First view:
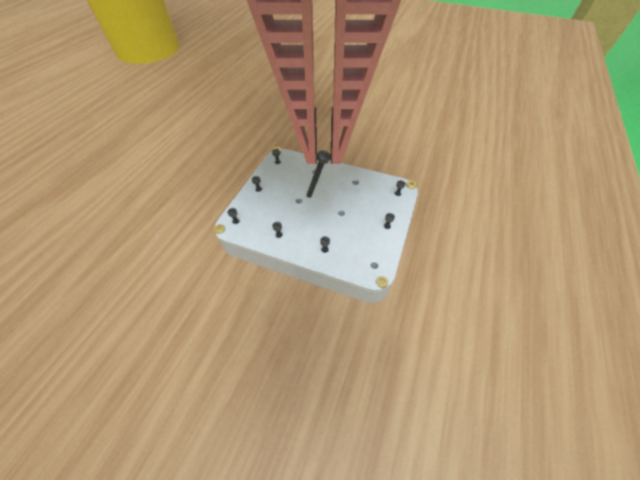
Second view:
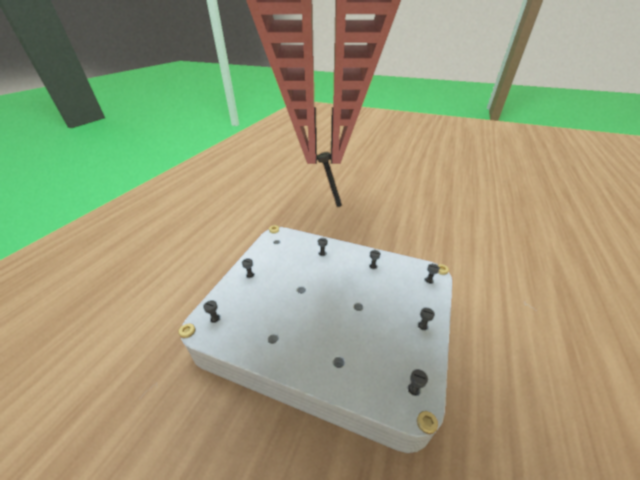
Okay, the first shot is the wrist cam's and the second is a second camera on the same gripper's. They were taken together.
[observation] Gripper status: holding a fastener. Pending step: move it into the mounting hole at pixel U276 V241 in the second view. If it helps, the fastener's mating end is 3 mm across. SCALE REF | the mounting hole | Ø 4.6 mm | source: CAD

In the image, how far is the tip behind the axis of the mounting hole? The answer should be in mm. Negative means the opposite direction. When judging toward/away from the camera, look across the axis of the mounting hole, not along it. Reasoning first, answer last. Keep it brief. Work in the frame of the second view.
The second view: tip at (339, 205), mounting hole at (276, 241)
The first view: tip at (308, 196), mounting hole at (374, 265)
Let g be the gap along the axis, d the offset away from the second view's camera, and s the offset to the right in the second view
s ≈ 32.9 mm
In the second view it looks 12.6 mm out along the axis: 0.79 g + 0.61 d - 0.08 s = 12.6
In the first view it looks 22.7 mm out along the axis: 0.53 g - 0.78 d - 0.34 s = 22.7
Solving: g = 34.6 mm, d = -19.9 mm
Answer: -19.9
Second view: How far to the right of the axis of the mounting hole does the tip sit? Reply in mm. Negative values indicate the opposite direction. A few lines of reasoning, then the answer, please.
Tip at (339, 205), mounting hole at (276, 241)
Gap along the axis ≈ 34.9 mm
Pushed straight in, it lands at (337, 262)
Its miss has a component of 59.2 px to the right
Scale that way ≈ 1.8 px/mm
Offset = 59.2 / 1.8 = 32.9 mm
Answer: 32.9
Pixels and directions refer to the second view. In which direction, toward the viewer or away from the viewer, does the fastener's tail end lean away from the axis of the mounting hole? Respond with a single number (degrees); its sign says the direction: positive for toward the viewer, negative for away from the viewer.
-2
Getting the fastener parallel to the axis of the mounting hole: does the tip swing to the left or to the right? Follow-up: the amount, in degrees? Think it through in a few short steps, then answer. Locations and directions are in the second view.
Tip at (339, 205)
20 mm back along its center line: (326, 165)
If it were straight, that would be at (341, 164)
The difference has a component of 14.1 px to the left
At about 2.41 px/mm, that's 14.1 / 2.41 = 5.9 mm
Its tail end leans asin(5.9 / 20) = 17° that way, so its tip points to the right
Answer: 17° left
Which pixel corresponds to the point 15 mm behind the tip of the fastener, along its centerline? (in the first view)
(317, 172)
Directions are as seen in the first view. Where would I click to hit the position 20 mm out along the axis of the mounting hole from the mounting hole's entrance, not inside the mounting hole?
(380, 244)
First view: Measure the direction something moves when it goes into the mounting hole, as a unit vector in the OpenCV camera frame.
[0.00, 0.55, 0.83]
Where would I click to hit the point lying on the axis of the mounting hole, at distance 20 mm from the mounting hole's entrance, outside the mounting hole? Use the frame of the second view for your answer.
(272, 212)
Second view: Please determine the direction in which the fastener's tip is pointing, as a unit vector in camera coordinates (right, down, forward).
[0.29, 0.73, 0.61]
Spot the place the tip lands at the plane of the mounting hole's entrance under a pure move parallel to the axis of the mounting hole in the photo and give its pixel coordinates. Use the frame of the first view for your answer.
(311, 239)
